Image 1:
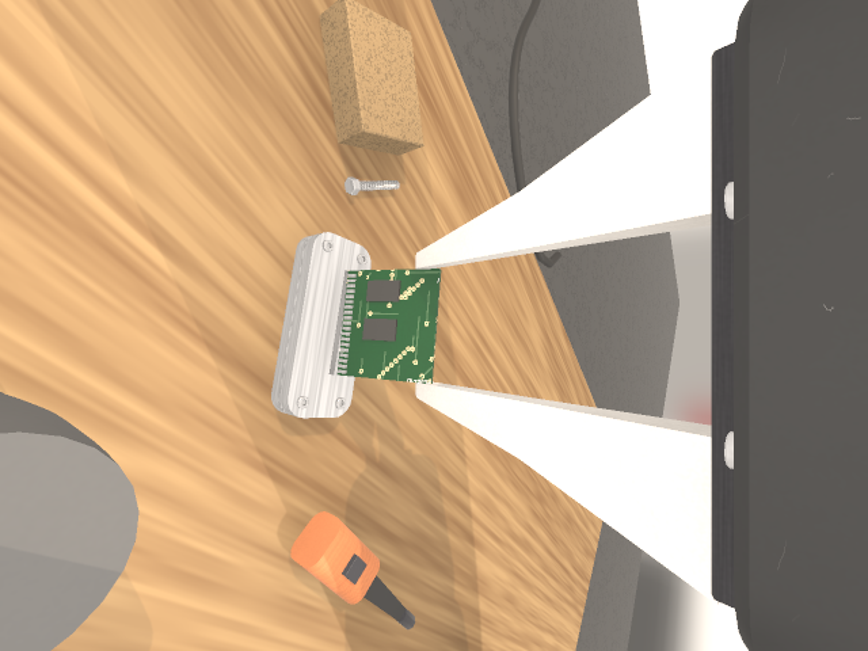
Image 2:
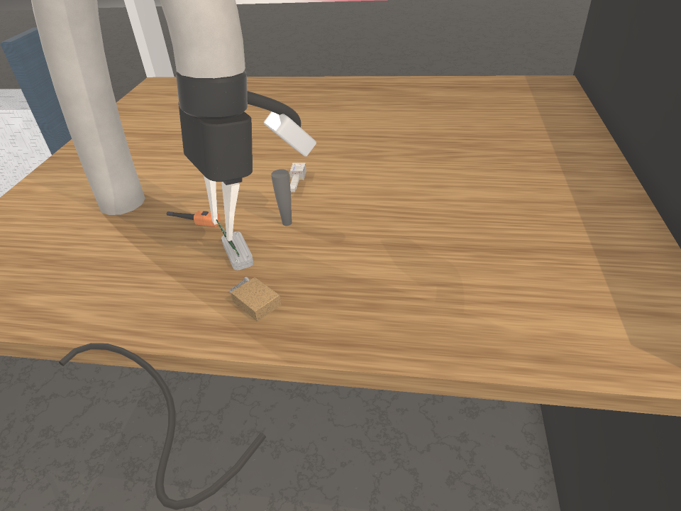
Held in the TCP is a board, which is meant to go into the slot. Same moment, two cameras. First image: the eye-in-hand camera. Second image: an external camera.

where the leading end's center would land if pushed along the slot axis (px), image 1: [339, 322]
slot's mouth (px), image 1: [339, 321]
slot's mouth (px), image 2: [234, 248]
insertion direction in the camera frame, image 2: [0.06, 0.77, 0.63]

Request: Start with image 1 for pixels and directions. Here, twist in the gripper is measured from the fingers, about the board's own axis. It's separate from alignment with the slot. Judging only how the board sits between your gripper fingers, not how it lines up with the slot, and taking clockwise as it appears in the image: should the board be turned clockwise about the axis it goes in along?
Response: No

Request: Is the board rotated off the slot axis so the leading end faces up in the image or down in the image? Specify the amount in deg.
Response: 1.3 degrees up

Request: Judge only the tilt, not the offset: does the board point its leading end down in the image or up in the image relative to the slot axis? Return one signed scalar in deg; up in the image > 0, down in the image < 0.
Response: 1.3
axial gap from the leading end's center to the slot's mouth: 2.4 mm

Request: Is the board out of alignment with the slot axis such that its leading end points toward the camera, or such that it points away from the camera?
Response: toward

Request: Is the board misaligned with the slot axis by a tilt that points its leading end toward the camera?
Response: yes
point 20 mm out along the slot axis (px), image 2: [232, 235]
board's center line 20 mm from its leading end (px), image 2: [227, 236]
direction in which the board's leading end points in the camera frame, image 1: [-0.93, -0.03, 0.36]
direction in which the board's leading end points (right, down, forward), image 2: [0.32, 0.63, 0.71]

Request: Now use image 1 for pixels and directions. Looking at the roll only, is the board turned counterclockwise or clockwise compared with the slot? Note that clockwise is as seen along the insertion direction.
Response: counterclockwise

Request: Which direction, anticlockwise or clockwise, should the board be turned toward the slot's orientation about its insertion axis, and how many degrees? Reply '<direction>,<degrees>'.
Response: clockwise,2.3
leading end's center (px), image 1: [343, 322]
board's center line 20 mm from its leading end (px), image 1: [390, 324]
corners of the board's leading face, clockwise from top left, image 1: [347, 270], [350, 271], [339, 374], [336, 374]
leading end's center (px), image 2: [234, 246]
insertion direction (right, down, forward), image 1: [-0.78, -0.01, 0.63]
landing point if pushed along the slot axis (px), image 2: [234, 248]

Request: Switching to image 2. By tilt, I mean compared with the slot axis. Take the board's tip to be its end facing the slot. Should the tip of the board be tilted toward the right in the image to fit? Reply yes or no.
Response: no

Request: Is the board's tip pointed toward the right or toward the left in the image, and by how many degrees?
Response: Toward the right, 17.5°
